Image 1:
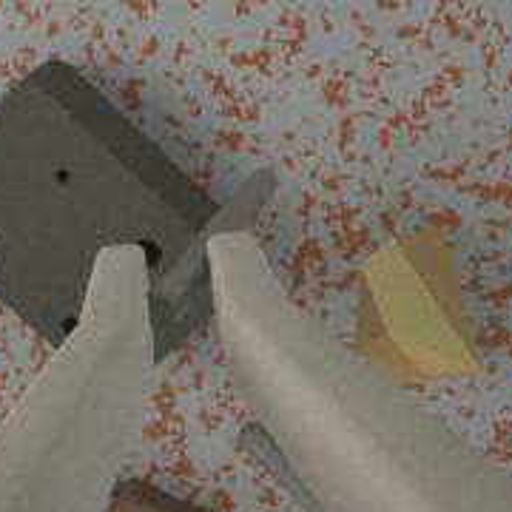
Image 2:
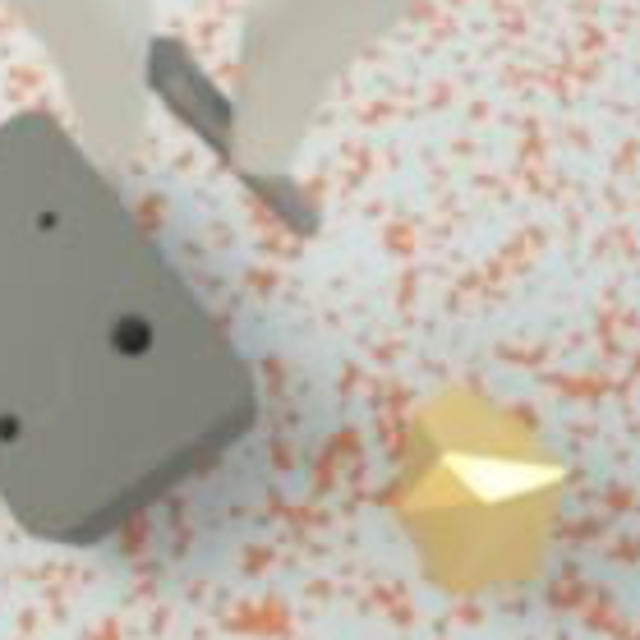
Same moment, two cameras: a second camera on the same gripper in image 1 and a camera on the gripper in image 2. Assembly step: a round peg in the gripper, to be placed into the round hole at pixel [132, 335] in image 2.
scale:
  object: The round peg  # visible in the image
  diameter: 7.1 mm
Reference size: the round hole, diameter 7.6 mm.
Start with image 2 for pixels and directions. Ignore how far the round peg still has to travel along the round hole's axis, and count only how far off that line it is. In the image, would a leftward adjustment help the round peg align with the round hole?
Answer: Yes
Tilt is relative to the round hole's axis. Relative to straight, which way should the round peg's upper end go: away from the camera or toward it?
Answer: Its upper end should go toward the camera.
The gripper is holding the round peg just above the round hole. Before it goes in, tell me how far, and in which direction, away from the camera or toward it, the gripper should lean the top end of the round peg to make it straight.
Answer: 5 degrees, toward the camera
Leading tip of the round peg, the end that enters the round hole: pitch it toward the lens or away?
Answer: Away
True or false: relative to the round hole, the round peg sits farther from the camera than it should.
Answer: True
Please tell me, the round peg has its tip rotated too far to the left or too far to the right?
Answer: Too far to the right.
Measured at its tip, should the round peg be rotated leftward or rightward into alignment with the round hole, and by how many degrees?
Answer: Leftward, 15°
